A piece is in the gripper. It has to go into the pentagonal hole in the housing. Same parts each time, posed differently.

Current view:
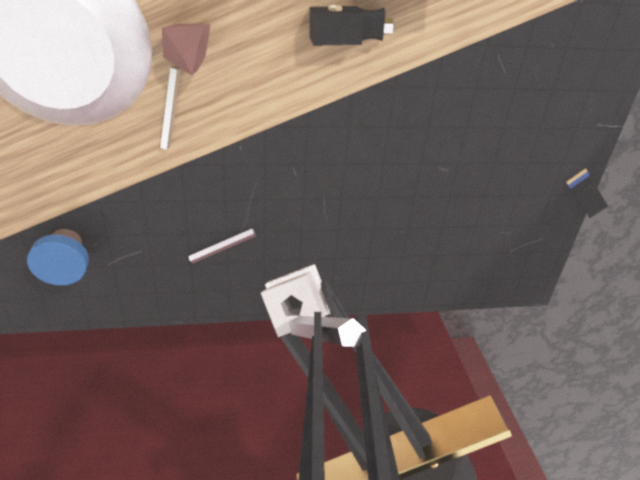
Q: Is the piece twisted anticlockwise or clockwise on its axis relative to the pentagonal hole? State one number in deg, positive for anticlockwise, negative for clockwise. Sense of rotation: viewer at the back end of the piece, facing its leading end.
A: -9
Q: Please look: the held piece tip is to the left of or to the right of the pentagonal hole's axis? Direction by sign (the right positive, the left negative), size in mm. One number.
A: +2.9
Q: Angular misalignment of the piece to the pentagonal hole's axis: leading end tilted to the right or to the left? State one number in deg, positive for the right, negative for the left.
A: -20

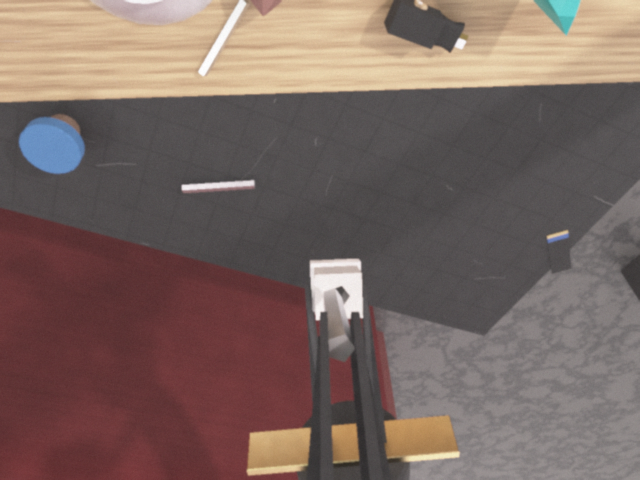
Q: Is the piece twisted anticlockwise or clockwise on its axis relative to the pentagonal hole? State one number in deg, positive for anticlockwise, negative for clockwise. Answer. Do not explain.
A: -3
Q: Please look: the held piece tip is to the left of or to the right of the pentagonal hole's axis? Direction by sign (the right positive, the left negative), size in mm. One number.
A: -3.2
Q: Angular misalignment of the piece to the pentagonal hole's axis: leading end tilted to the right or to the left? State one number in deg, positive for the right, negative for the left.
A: +1

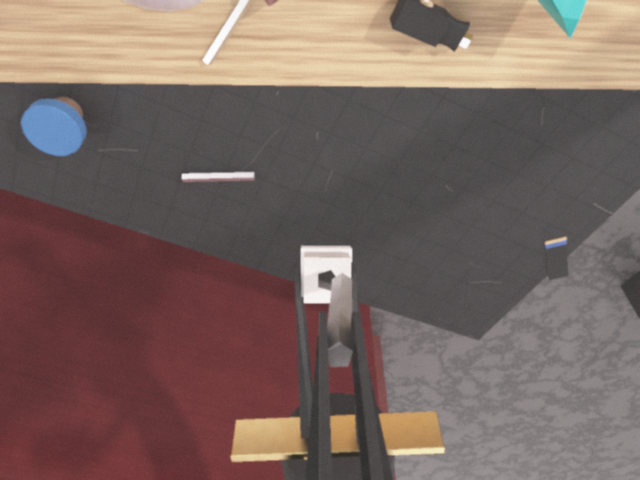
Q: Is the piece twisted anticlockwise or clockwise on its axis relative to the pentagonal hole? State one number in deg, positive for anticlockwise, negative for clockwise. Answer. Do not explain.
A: +20
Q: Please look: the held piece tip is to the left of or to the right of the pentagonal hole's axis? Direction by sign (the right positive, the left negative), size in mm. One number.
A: +5.4
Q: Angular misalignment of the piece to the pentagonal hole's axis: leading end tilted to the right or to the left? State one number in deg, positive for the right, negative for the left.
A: +4

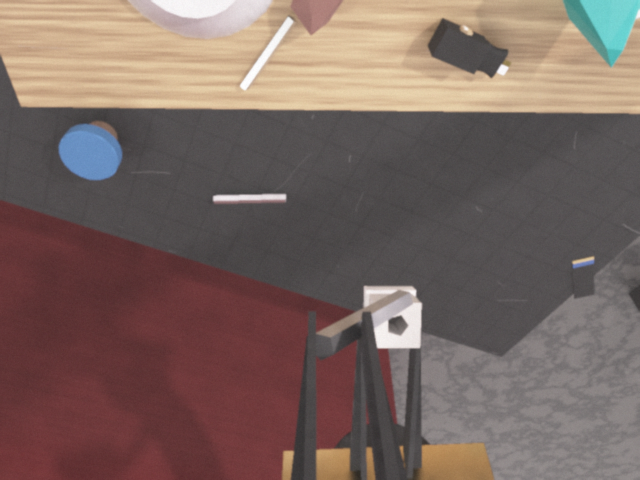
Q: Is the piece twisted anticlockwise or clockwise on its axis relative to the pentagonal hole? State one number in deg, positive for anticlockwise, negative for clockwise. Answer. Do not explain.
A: -23
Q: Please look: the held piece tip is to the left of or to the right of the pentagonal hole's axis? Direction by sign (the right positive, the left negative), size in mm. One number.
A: 0.0
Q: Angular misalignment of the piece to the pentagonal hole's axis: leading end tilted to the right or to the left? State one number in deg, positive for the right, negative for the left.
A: +29
